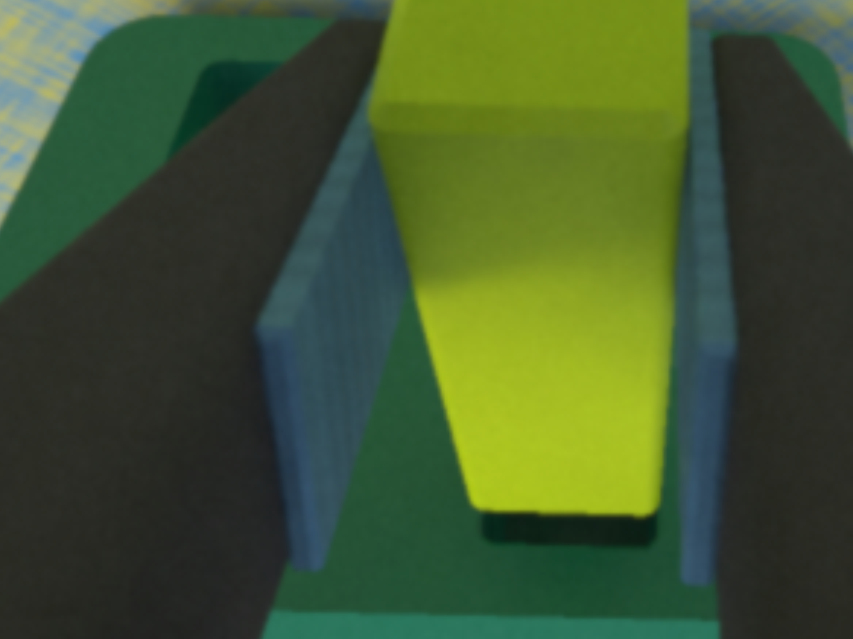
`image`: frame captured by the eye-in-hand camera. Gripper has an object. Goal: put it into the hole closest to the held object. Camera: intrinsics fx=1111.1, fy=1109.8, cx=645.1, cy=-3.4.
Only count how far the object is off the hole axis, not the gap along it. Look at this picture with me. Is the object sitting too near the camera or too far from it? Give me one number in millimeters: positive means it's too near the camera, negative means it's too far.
+1.9 mm
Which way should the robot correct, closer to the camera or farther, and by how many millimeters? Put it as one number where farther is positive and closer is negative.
+1.9 mm
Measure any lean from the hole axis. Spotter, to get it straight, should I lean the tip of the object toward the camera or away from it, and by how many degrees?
Toward the camera, 2°
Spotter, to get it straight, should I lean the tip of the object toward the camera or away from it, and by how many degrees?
Toward the camera, 2°
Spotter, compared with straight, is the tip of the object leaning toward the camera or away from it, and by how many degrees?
Away from the camera, 2°
